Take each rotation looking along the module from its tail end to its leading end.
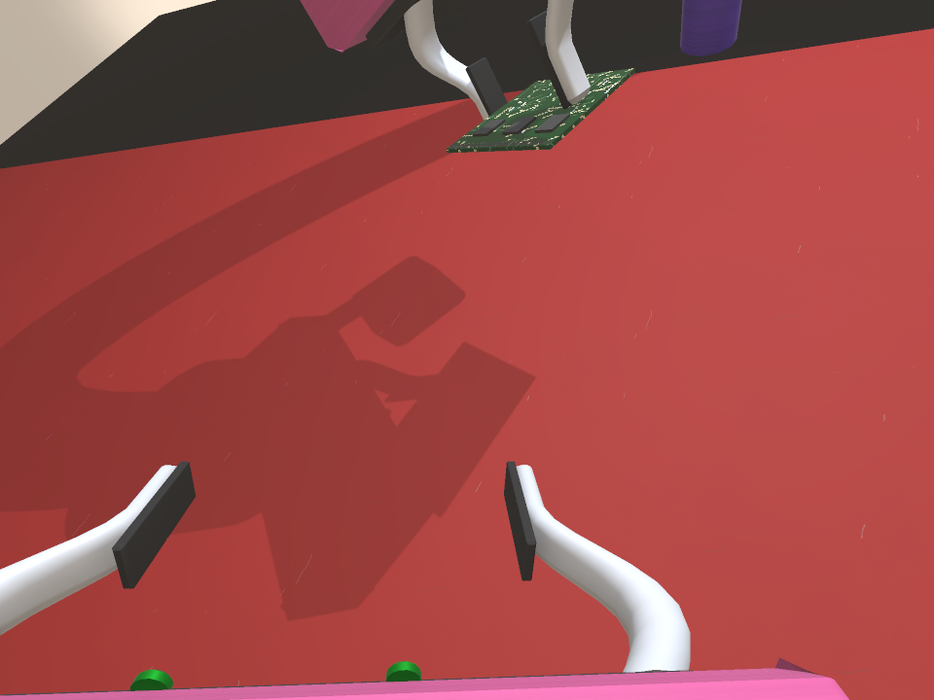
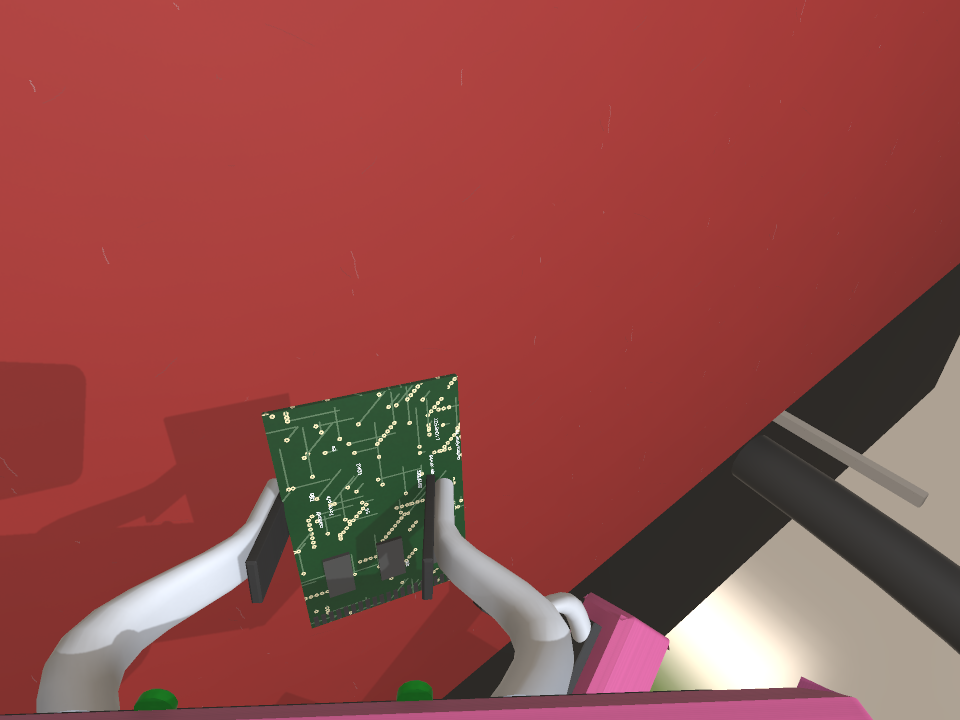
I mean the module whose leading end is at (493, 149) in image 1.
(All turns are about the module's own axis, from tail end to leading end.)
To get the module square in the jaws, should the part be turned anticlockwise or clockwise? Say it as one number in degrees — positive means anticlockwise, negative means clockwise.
-19
